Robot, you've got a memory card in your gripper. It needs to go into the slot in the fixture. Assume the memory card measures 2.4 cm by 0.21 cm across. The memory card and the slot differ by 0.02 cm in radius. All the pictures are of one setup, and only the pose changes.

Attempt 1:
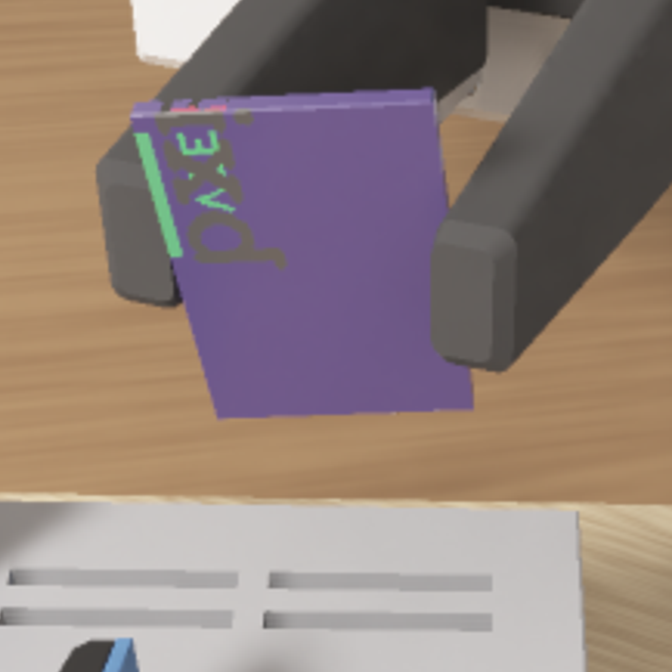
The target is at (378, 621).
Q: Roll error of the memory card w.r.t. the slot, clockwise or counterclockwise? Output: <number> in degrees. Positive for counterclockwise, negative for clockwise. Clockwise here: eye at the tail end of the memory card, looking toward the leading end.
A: -2
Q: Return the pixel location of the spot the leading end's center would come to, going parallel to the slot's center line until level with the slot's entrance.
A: (358, 620)

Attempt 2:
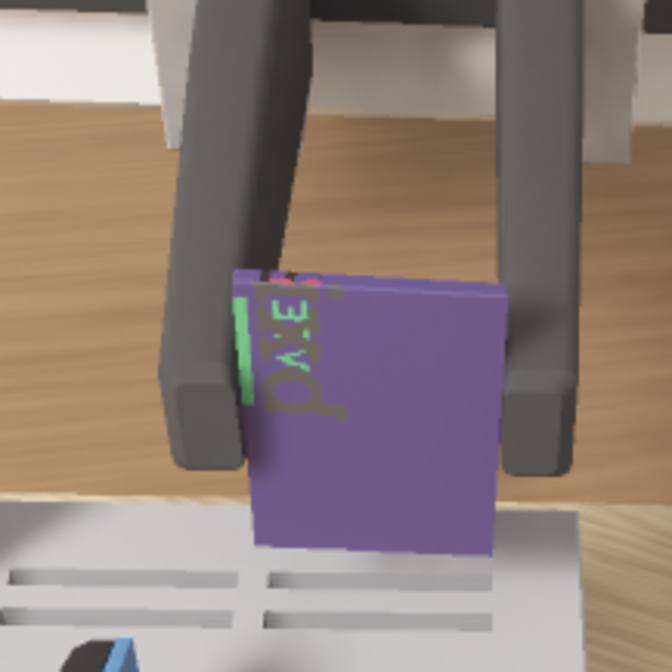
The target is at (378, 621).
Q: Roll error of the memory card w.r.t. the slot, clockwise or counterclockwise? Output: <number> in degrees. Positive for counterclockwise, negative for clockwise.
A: -1
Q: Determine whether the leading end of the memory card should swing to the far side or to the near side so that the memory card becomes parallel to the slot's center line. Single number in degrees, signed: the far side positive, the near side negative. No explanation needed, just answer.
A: 2
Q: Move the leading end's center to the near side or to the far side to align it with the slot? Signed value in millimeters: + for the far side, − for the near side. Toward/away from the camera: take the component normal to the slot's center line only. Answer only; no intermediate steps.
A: 0.2
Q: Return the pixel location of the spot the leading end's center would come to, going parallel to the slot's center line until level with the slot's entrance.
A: (378, 622)

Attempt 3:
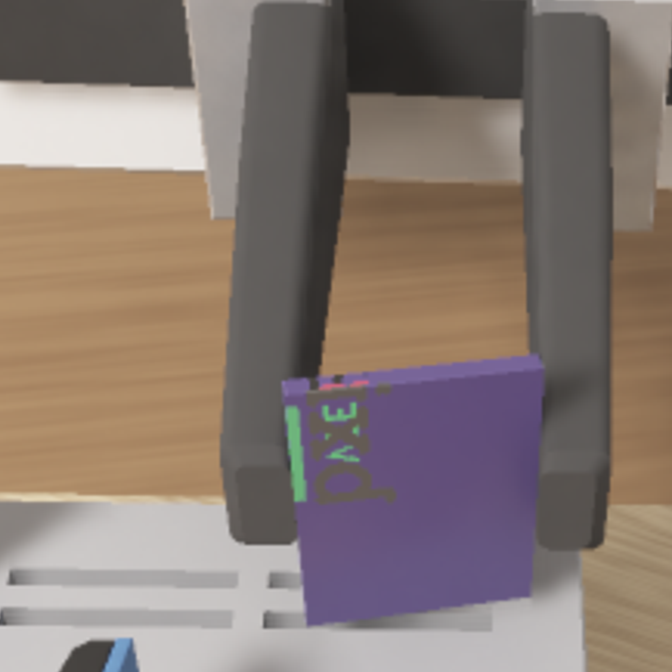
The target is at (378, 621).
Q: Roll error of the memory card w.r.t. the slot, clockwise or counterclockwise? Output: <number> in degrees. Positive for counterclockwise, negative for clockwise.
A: 11
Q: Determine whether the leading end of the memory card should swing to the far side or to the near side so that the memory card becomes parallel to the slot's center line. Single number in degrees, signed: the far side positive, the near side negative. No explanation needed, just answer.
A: 0
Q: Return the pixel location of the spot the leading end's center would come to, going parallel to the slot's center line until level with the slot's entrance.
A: (418, 620)

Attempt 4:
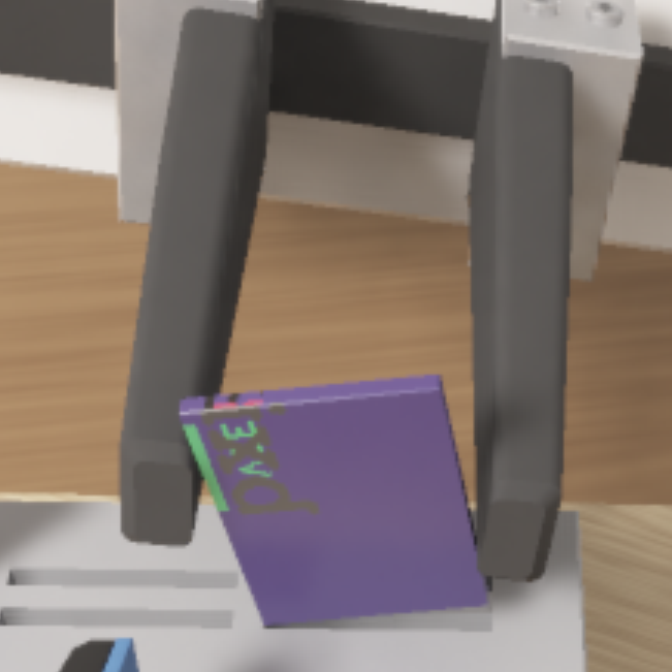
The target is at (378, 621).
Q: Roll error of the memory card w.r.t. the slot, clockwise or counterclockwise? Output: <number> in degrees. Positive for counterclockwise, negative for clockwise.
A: 0
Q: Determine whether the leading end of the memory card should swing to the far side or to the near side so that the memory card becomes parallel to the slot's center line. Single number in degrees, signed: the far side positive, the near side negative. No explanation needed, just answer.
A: -3
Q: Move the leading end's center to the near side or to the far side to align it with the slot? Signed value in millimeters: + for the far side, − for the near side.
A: 0.1
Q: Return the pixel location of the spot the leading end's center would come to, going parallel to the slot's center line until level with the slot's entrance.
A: (376, 621)

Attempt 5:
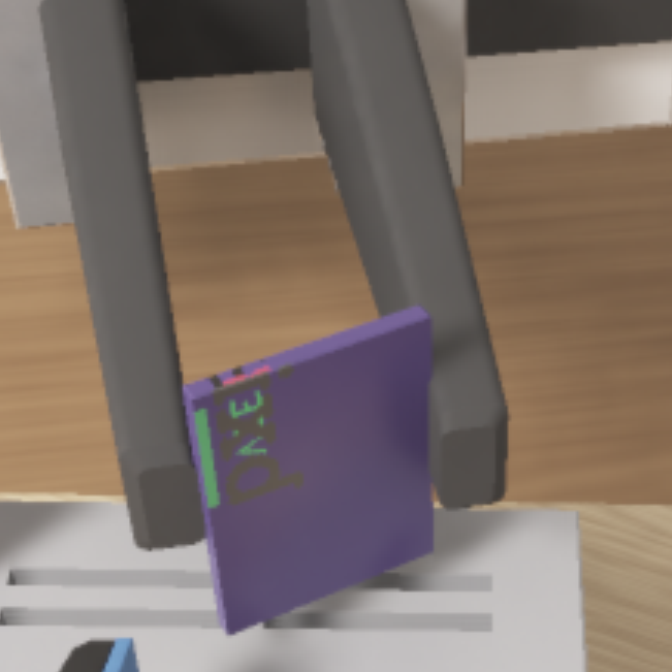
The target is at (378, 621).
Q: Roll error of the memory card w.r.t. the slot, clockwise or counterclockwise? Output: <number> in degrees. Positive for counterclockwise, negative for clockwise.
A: 31
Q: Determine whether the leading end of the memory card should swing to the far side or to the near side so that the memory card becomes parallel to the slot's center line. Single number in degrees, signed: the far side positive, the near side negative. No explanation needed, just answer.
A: 0
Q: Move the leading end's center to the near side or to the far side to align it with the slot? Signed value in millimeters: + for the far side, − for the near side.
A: -0.9
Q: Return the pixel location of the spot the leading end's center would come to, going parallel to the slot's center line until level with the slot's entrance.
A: (331, 617)

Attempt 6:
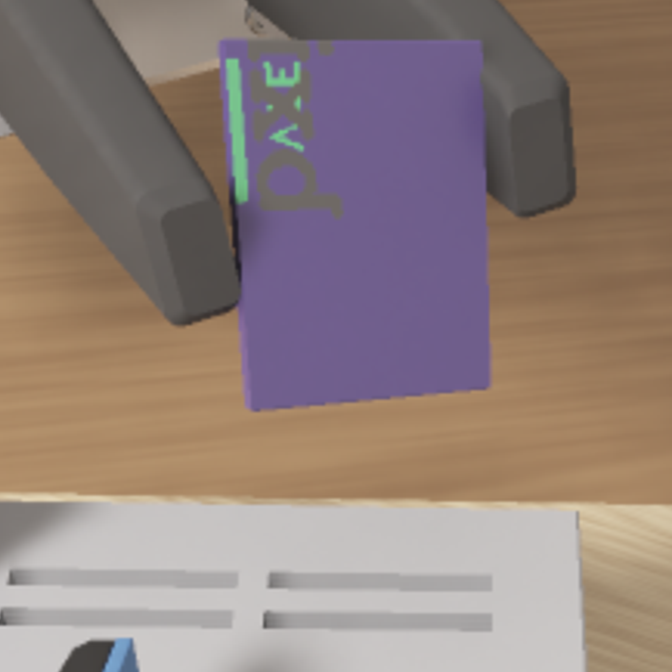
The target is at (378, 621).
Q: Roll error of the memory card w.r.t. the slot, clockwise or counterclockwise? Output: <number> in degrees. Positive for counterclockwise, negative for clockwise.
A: 25
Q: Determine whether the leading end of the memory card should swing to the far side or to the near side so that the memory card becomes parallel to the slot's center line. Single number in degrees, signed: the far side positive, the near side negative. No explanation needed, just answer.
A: 31
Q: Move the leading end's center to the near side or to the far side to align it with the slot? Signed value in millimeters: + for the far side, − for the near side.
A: -2.2
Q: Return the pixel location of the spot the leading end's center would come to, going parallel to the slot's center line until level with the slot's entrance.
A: (380, 605)

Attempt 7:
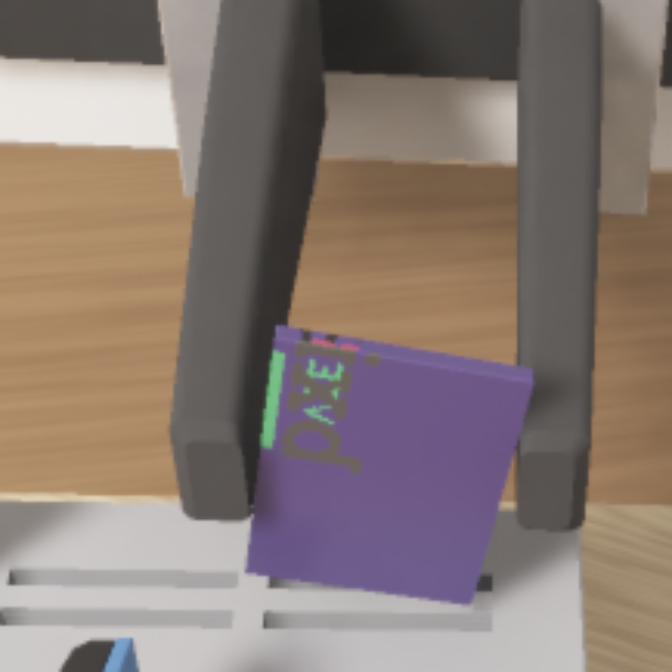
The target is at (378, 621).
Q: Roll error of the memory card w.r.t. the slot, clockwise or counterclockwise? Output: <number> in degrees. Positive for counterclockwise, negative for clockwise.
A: -1
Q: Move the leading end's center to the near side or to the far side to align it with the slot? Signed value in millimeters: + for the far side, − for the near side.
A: -2.1
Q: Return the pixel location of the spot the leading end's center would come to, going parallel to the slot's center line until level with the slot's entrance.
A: (361, 607)
